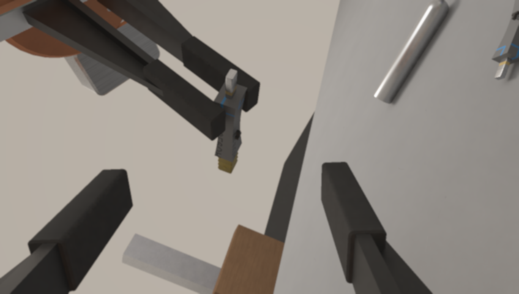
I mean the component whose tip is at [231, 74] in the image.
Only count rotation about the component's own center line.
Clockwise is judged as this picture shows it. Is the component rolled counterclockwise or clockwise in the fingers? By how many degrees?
Counterclockwise, 20°
